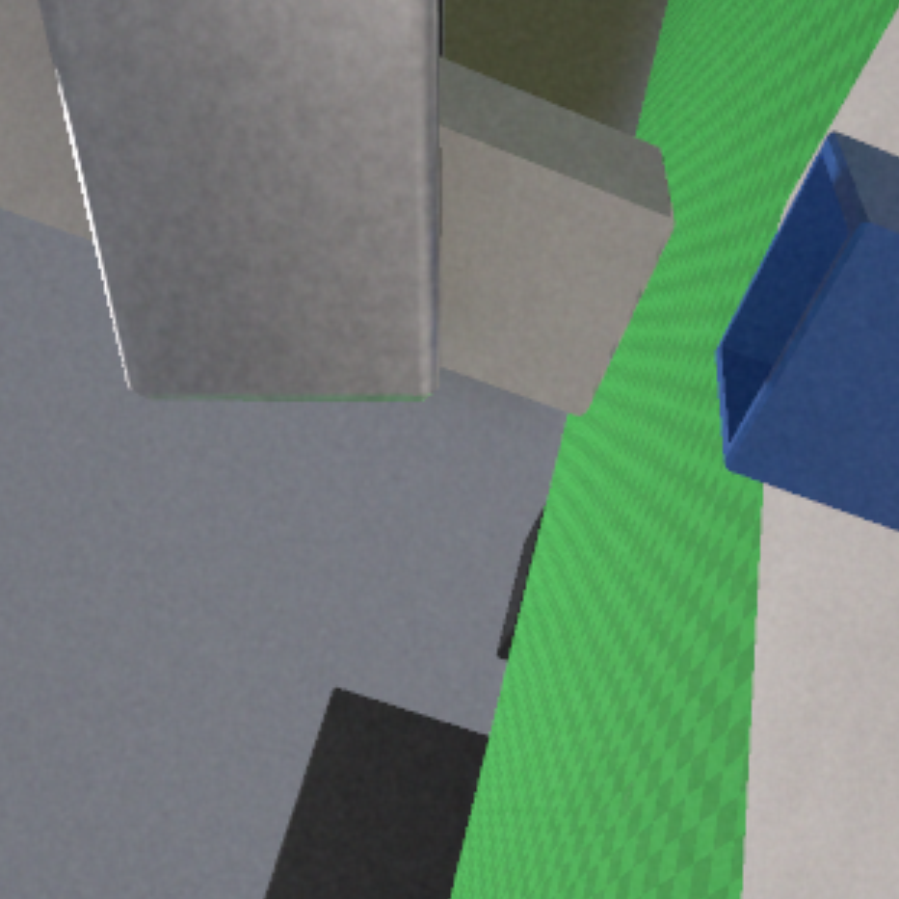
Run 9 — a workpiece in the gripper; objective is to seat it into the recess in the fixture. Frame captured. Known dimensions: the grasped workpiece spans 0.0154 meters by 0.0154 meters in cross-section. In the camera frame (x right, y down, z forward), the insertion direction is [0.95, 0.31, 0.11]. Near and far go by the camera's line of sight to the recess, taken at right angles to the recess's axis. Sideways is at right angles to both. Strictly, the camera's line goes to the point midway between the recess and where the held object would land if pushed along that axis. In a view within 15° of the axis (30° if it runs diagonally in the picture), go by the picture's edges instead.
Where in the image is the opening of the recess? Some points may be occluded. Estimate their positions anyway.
(775, 297)

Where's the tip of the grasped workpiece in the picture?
(625, 283)

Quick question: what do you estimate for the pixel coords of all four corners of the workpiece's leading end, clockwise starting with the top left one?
(664, 149), (678, 221), (584, 418), (583, 330)

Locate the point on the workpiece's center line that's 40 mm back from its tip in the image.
(98, 79)

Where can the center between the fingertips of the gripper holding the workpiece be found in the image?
(312, 283)

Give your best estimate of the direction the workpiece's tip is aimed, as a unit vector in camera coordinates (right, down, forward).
[0.94, 0.29, 0.17]

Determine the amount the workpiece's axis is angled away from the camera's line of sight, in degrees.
79°

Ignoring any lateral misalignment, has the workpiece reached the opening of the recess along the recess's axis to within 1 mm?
no

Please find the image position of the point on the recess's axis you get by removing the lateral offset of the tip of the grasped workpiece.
(640, 246)

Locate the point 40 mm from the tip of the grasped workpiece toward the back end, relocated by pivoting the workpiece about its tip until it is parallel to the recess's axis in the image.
(107, 88)

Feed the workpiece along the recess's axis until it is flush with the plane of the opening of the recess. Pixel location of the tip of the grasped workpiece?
(756, 332)

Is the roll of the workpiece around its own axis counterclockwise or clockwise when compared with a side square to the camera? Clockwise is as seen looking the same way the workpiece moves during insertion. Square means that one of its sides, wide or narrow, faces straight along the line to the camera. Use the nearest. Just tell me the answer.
clockwise

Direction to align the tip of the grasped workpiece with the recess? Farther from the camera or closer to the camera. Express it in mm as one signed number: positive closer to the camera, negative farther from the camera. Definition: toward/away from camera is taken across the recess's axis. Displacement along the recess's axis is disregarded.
1.0

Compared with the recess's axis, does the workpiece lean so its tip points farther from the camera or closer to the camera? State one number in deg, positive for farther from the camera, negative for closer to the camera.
3

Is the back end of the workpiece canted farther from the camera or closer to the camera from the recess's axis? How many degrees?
closer, 3°

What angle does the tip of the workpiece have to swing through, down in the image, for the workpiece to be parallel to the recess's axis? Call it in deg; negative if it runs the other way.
-1

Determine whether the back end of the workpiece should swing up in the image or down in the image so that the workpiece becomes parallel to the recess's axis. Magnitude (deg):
down, 1°

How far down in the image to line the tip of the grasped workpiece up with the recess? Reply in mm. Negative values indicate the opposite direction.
-2.8
